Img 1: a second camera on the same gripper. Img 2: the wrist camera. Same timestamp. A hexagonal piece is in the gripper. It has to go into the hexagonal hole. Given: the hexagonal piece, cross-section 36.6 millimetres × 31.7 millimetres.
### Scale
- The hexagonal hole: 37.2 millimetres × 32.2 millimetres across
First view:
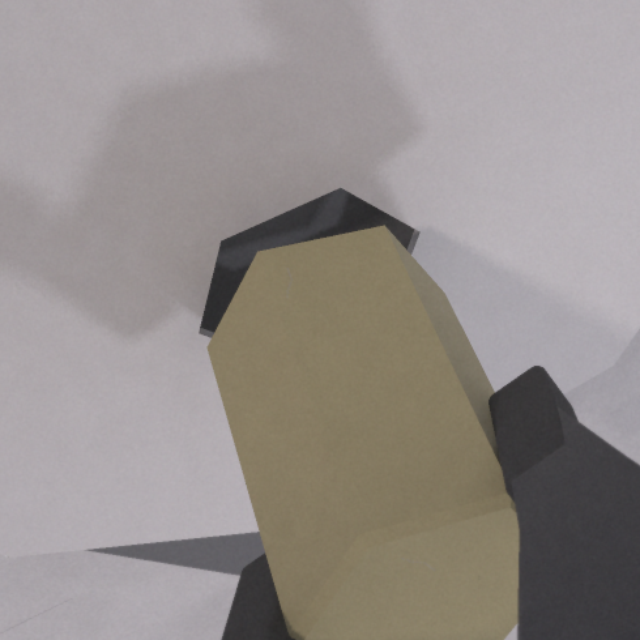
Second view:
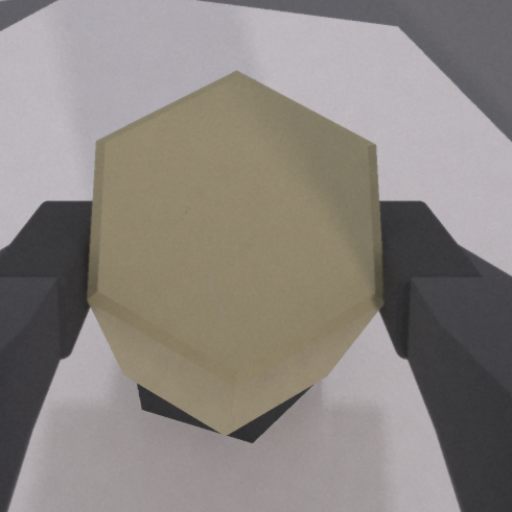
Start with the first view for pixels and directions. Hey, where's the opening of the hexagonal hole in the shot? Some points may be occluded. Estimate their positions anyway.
x=311, y=281

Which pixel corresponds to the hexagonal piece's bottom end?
x=327, y=314

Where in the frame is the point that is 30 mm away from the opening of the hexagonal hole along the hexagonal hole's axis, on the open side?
x=384, y=427

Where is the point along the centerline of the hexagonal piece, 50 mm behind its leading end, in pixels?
x=432, y=579

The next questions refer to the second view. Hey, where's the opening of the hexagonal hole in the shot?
x=226, y=333

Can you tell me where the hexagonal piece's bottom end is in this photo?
x=225, y=319

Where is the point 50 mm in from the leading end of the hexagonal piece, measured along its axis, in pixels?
x=236, y=224

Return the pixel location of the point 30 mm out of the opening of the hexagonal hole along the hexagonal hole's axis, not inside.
x=224, y=265

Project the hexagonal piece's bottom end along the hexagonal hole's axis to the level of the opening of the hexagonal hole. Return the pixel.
x=226, y=333

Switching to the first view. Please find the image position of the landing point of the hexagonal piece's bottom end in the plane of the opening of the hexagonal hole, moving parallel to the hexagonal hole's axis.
x=311, y=281

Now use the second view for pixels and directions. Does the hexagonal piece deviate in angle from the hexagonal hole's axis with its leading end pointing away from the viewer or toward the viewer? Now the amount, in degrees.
Away, 7°

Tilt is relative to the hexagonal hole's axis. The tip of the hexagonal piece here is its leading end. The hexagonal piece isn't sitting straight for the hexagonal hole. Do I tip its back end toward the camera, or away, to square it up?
Away

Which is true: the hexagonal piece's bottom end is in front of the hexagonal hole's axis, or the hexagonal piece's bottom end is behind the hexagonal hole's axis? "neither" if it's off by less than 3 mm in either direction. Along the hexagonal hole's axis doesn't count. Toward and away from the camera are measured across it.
neither

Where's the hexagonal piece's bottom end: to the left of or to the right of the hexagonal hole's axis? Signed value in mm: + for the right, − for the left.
0.0

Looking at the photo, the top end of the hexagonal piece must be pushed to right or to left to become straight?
left

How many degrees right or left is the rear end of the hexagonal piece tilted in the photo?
2° right.

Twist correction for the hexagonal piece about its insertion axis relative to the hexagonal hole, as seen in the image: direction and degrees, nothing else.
counterclockwise 13°

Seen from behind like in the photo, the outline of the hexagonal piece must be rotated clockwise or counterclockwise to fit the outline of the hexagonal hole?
counterclockwise
